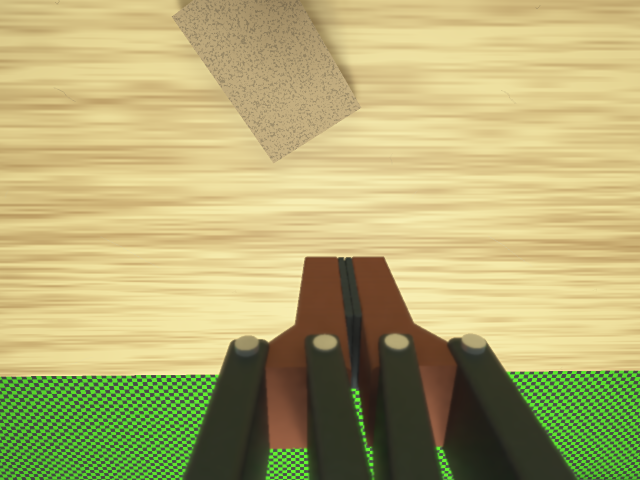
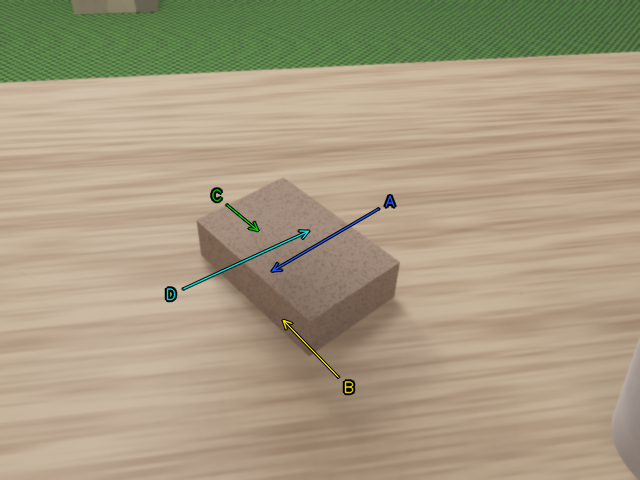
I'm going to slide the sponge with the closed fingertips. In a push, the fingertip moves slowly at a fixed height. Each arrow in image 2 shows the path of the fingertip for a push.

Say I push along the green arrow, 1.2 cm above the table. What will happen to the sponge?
It slides along with almost no turn.

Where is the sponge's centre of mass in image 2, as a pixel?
(295, 258)
